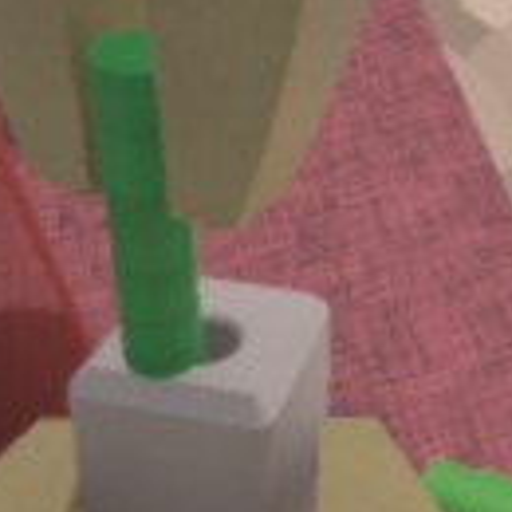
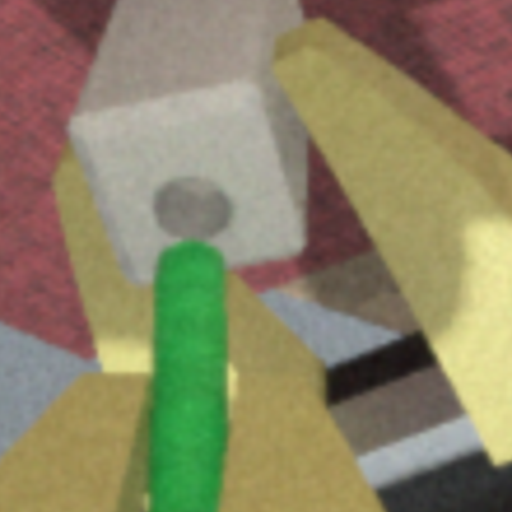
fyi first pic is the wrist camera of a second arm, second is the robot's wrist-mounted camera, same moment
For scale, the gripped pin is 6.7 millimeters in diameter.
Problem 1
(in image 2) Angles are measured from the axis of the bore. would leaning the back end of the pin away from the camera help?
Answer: no

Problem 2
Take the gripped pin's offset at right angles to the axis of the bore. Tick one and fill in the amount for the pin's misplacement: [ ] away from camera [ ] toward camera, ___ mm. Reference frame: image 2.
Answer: Away from camera, 4.8 mm

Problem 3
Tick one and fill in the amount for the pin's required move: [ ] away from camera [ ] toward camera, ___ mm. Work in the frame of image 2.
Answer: Toward camera, 4.8 mm

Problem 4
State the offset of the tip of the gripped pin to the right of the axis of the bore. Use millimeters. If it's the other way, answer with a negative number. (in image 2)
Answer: 0.8

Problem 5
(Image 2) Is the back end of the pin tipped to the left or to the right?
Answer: right

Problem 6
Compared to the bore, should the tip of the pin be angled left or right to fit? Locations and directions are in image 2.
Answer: Right.
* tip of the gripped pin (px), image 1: (162, 350)
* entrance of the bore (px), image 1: (198, 337)
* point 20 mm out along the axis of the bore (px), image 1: (190, 129)
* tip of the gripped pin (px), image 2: (190, 266)
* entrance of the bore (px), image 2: (191, 214)
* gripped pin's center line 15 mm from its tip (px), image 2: (189, 391)
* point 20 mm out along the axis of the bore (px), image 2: (165, 354)
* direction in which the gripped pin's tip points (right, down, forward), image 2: [-0.08, -0.57, 0.82]
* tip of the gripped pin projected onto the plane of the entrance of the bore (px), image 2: (192, 256)
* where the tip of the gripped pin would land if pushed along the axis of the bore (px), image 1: (163, 365)
